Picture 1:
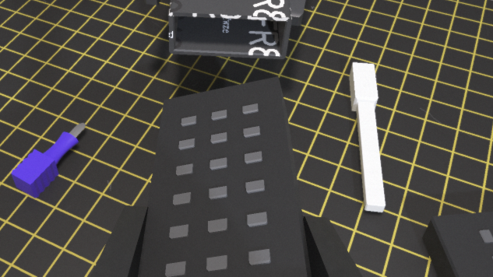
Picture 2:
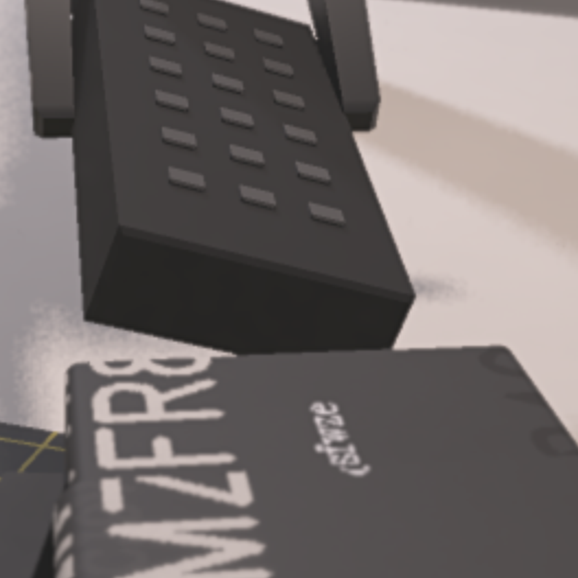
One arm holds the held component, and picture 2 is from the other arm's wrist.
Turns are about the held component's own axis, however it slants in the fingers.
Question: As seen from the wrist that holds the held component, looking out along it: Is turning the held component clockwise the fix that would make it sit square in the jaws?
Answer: yes

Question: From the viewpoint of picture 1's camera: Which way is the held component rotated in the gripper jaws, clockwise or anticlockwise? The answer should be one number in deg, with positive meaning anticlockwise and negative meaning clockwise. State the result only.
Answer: 17

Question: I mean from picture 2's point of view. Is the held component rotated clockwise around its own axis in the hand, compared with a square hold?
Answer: yes
